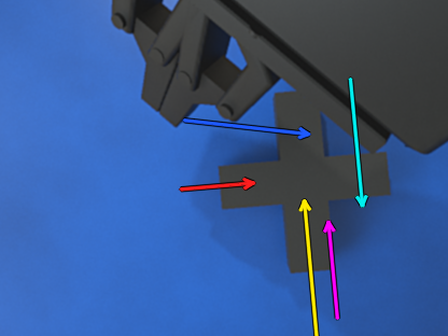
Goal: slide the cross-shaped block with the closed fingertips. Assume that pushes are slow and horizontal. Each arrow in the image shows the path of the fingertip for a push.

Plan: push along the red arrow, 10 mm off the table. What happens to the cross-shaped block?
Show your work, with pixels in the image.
The push goes from (181, 189) to (253, 183).
In the image, it goes mostly right.
The center of mass is at (302, 179).
The push's line passes through the center of mass.
Pushing right, through the center of mass, slides it with almost no turn.
Answer: It slides along with almost no turn.
